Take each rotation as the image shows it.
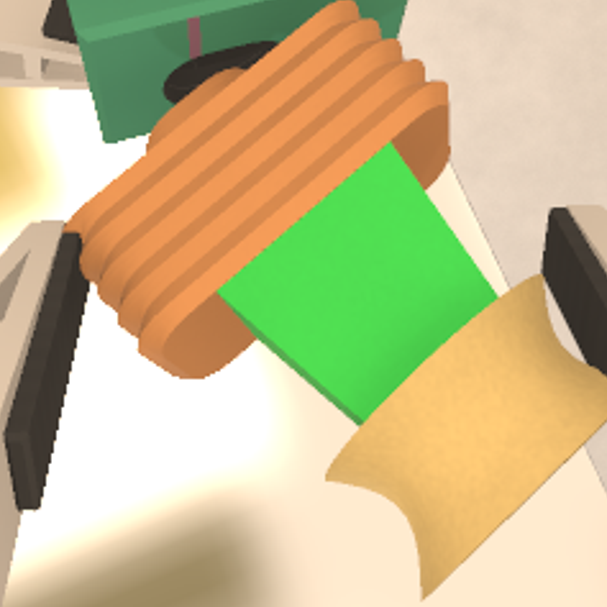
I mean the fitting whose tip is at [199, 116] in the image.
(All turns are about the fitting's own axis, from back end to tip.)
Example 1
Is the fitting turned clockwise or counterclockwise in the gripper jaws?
Counterclockwise
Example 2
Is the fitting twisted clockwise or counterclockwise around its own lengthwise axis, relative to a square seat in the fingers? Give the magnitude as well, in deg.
14° counterclockwise
